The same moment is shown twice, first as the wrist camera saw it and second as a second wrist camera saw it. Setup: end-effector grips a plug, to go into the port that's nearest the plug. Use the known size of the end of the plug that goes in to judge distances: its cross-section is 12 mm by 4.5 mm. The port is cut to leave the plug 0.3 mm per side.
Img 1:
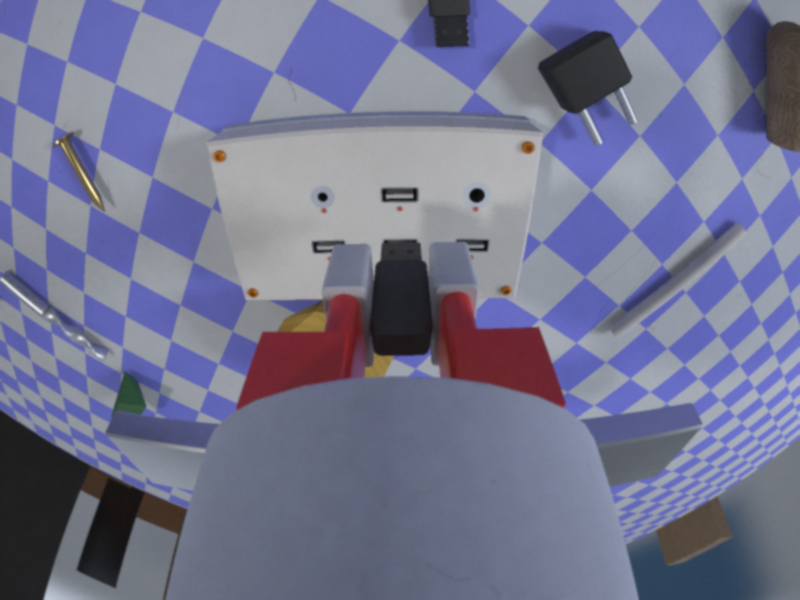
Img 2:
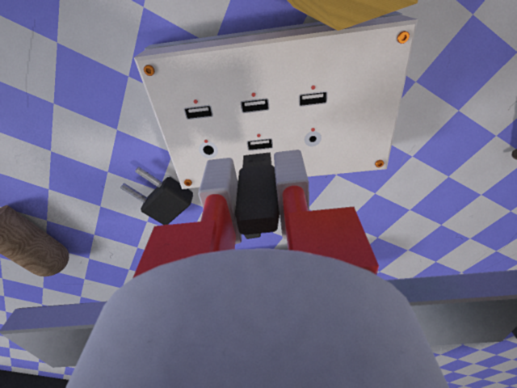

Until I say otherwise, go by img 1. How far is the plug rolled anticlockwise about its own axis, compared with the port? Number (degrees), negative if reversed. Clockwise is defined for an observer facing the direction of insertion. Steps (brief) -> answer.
Across its tip, its midline runs from x=381, y=249 to x=420, y=248
Matched to the port, that would run from x=381, y=248 to x=420, y=248
So it's rolled about 1° anticlockwise
Answer: +1

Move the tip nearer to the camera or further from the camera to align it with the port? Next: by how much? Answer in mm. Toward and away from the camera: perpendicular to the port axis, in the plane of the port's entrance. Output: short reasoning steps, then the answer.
Img 1: tip at x=401, y=248, port at x=399, y=194
Img 2: tip at x=257, y=157, port at x=259, y=144
Let g be the gap along the axis, d the offset away from img 1's camera, and s the offset to the right in img 1
s ≈ 0.6 mm
In img 1 it looks 16.5 mm out along the axis: 0.39 g + 0.92 d = 16.5
In img 2 it looks 5.7 mm out along the axis: 0.48 g - 0.88 d + 0.07 s = 5.7
Solving: g = 25.1 mm, d = 7.3 mm
Answer: Nearer, 7.3 mm

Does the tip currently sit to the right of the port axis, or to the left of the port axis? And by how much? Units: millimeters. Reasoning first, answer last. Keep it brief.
Tip at x=401, y=248, port at x=399, y=194
Gap along the axis ≈ 25.1 mm
Pushed straight in, it lands at x=401, y=213
Its miss has a component of 1.6 px to the right
Scale that way ≈ 2.79 px/mm
Offset = 1.6 / 2.79 = 0.6 mm
Answer: Right, 0.6 mm

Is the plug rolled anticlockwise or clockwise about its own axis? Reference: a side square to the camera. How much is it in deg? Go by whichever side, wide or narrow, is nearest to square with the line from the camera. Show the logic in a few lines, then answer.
Across its tip, its midline runs from x=381, y=249 to x=420, y=248
Square to the camera, that would run from x=381, y=248 to x=420, y=248
So it's rolled about 1° anticlockwise
Answer: Anticlockwise, 1°
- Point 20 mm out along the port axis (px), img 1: x=399, y=220
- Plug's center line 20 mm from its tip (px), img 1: x=401, y=287
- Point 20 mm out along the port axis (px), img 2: x=260, y=165
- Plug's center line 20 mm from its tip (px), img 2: x=257, y=185
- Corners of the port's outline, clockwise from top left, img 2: x=247, y=141, x=271, y=138, x=272, y=147, x=248, y=150
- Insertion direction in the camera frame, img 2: [0.00, -0.62, 0.78]
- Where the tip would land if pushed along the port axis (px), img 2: x=257, y=132

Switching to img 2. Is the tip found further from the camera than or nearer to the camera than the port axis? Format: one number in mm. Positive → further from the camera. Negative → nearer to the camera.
-7.2

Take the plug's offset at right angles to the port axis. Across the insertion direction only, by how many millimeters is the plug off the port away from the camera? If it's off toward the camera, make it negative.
-7.2 mm
